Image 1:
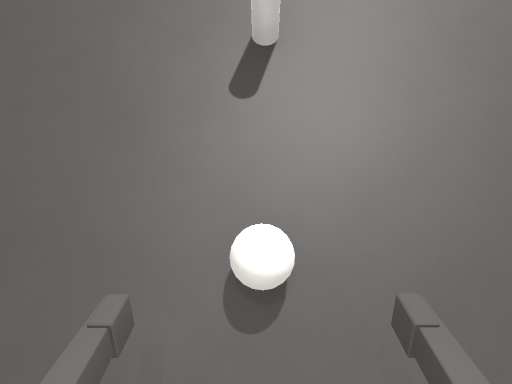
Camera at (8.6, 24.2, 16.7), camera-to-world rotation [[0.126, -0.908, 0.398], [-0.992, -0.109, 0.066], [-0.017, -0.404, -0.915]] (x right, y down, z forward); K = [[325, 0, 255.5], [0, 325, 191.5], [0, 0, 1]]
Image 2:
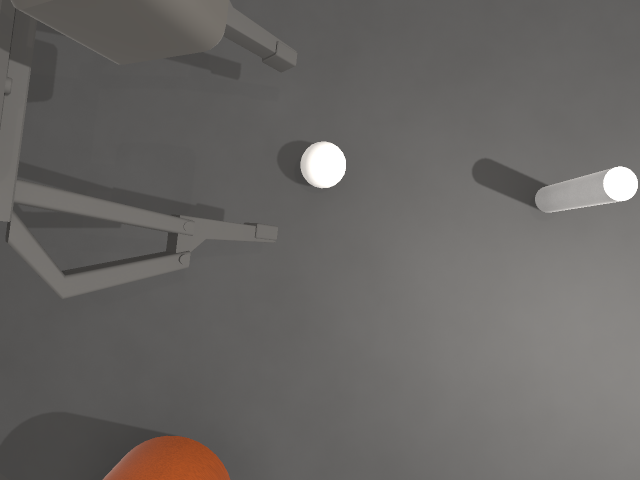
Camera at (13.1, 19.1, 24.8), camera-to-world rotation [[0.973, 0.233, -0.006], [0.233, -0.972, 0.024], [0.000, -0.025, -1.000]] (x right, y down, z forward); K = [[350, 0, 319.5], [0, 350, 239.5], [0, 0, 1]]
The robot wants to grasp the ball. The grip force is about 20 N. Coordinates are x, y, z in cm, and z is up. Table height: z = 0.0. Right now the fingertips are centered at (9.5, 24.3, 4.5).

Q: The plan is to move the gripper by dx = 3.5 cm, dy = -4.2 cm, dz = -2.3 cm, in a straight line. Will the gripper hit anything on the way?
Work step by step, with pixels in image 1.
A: Path of the gripper's tip: (261, 309) to (364, 245)
Height above the table: 4.5 cm to 2.2 cm
After 4.8 cm, a finger hits the ball at (240, 268).
Answer: Yes
